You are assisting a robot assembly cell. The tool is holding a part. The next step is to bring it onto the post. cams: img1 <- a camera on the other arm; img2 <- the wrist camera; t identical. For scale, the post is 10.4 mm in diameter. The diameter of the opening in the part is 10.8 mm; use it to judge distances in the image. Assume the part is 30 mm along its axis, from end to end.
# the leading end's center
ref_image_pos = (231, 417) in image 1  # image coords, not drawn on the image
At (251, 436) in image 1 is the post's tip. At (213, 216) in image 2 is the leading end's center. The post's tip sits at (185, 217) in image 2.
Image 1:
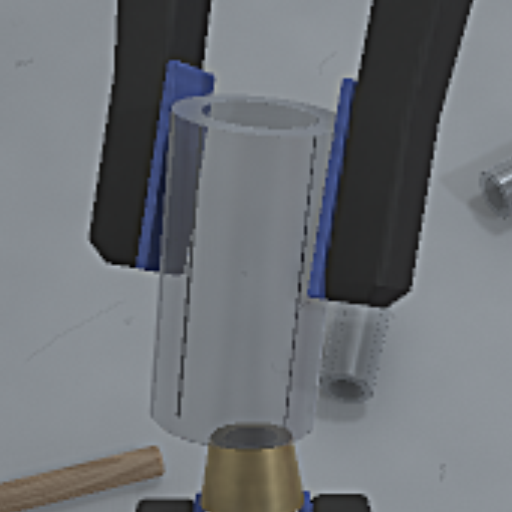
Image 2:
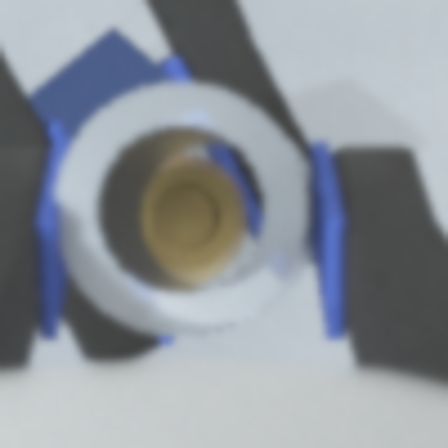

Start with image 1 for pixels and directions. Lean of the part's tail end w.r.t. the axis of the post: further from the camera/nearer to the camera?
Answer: nearer
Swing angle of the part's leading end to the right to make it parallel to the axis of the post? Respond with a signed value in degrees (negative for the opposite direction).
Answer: 6
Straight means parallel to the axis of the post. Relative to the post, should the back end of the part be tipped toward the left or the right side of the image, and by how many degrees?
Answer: Toward the left side, 6 degrees
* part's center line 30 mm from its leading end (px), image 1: (259, 117)
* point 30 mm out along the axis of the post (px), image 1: (243, 131)
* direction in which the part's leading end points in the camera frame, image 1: [-0.09, 0.93, 0.37]
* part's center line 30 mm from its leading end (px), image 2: (180, 209)
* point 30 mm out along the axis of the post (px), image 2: (205, 210)
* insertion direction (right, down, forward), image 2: [-0.04, 0.11, 0.99]
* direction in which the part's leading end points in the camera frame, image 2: [0.09, 0.11, 0.99]
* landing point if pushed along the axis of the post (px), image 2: (212, 216)
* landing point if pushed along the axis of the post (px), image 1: (232, 433)
